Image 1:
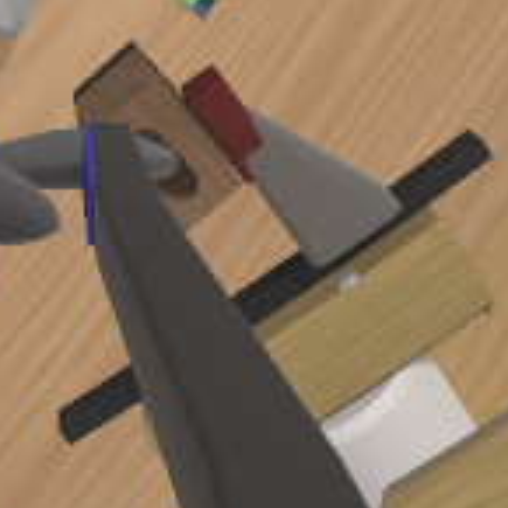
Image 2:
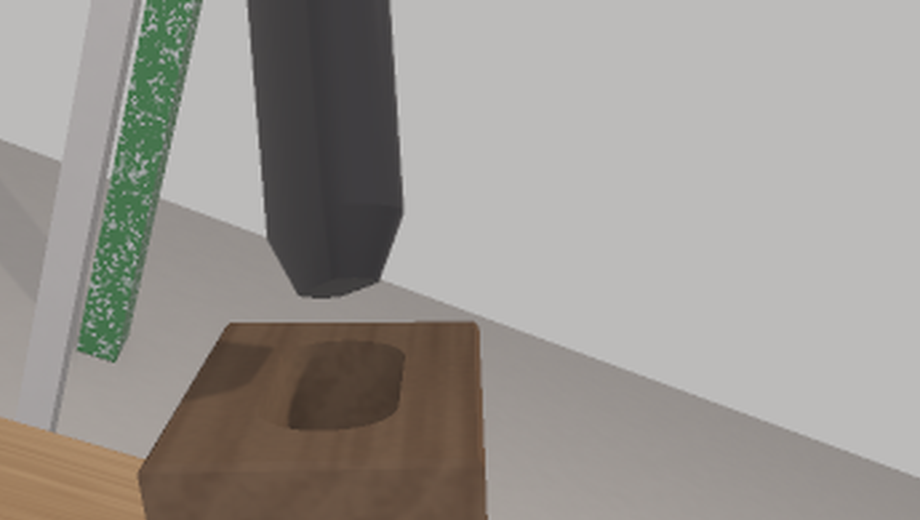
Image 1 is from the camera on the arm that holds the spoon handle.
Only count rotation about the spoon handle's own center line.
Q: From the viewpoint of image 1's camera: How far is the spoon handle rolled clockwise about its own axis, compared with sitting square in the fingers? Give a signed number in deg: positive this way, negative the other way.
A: +22
